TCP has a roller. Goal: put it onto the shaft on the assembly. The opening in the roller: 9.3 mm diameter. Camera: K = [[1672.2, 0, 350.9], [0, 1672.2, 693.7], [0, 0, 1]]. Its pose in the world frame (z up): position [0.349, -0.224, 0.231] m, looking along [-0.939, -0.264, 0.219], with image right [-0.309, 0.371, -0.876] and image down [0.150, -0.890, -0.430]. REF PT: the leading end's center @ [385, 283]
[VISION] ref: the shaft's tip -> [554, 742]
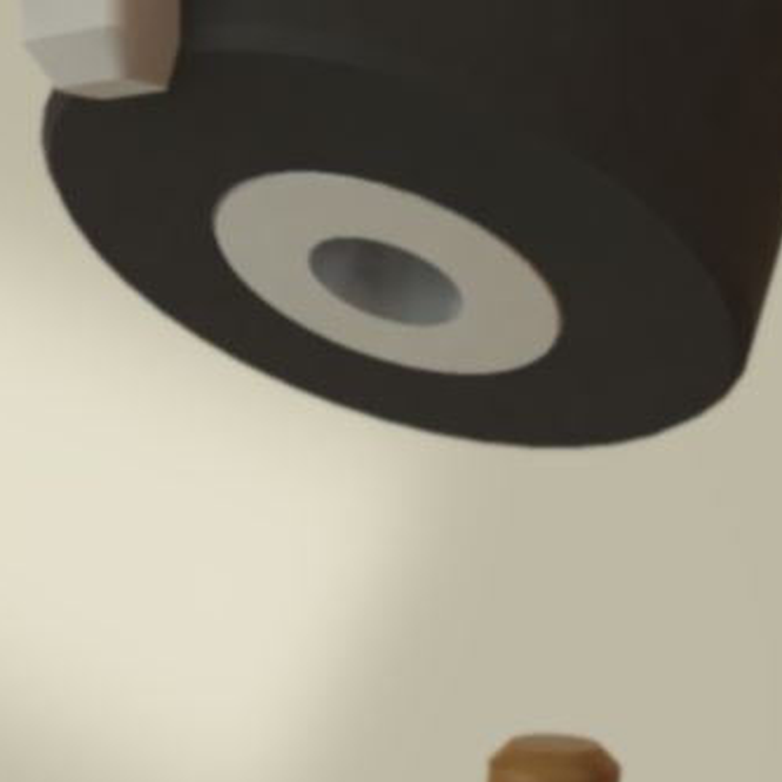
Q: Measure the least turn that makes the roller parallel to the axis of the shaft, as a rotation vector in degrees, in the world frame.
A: [10, 10, -25]
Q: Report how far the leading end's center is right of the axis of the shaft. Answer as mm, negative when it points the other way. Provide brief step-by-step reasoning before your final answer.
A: Leading end at [385, 283], shaft at [554, 742]
Gap along the axis ≈ 24.9 mm
Pushed straight on, it lands at [375, 712]
Its miss has a component of 180.3 px left
Scale that way ≈ 17.54 px/mm
Offset = 180.3 / 17.54 = 10.3 mm
Answer: -10.3
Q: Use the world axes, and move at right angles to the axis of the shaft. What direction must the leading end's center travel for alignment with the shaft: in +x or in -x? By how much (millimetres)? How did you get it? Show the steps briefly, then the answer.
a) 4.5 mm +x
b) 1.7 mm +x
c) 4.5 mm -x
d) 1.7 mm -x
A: Move right ≈ 10.3 mm, along [-0.24, 0.36, -0.90]
Move away from the camera ≈ -7.2 mm, along [-0.97, -0.08, 0.23]
x: 10.3 × -0.24 + -7.2 × -0.97 = 4.5 mm
Answer: a
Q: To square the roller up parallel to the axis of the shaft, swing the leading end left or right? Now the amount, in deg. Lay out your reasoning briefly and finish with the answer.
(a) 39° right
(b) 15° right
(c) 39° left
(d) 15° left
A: Leading end at [385, 283]
10 mm back along its center line: [437, 133]
If it were straight, that would be at [389, 99]
The difference has a component of 46.0 px right
At about 17.53 px/mm, that's 46.0 / 17.53 = 2.6 mm
Its back end leans asin(2.6 / 10) = 15° that way, so its leading end points left
Answer: b
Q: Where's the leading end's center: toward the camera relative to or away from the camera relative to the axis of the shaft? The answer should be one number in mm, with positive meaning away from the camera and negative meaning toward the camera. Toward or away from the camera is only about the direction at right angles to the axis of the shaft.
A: +7.2
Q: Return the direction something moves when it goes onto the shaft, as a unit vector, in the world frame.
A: [-0.01, -0.93, -0.37]
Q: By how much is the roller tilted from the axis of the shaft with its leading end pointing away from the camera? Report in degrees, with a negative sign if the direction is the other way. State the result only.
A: -24
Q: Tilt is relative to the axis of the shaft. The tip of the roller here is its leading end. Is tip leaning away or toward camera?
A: toward
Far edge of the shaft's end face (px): [552, 734]
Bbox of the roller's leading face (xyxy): [36, 40, 747, 453]
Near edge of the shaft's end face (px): [557, 752]
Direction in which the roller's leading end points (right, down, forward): [-0.31, 0.93, -0.22]
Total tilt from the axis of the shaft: 28°
